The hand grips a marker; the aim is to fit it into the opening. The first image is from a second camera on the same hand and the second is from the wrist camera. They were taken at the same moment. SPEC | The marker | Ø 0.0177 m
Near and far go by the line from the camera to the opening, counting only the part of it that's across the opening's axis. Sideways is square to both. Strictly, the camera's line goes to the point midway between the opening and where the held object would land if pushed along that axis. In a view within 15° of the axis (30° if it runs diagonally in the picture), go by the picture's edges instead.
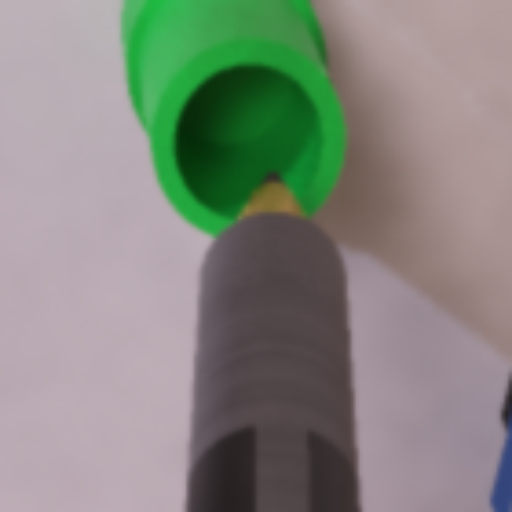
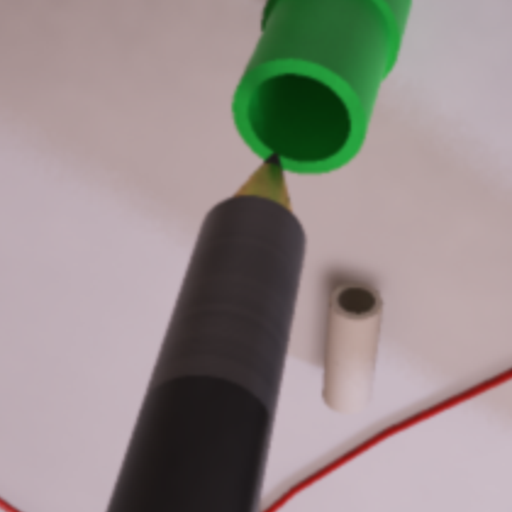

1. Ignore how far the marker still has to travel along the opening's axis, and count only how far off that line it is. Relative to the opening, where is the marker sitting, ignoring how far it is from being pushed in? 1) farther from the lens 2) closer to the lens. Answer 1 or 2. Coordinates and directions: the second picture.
1
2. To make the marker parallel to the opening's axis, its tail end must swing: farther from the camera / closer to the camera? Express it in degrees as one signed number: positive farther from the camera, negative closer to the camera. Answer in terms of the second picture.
8
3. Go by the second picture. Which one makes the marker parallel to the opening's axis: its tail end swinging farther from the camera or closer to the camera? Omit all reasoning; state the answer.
farther
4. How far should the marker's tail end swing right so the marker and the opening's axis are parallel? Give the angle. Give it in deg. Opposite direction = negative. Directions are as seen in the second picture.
-3
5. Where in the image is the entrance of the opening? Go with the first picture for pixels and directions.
x=248, y=144
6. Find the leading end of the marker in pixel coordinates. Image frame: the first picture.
x=273, y=177
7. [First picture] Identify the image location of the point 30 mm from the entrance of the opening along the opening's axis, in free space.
x=272, y=227
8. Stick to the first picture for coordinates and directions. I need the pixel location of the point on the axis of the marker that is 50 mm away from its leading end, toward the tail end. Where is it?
x=273, y=384
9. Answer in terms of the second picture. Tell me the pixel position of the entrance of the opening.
x=299, y=119
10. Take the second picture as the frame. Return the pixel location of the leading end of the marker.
x=274, y=156
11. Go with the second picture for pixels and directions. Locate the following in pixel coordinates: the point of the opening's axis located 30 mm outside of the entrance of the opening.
x=263, y=214
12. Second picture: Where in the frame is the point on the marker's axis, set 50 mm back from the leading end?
x=232, y=323
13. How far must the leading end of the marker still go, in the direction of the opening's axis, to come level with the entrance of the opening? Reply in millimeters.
12.9 mm
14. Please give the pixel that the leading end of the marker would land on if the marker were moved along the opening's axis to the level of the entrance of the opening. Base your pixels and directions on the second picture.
x=289, y=118
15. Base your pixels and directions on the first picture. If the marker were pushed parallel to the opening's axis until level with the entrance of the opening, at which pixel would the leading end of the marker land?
x=262, y=144
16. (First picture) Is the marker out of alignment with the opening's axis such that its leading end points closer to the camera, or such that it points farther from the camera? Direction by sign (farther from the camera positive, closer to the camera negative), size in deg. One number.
-4
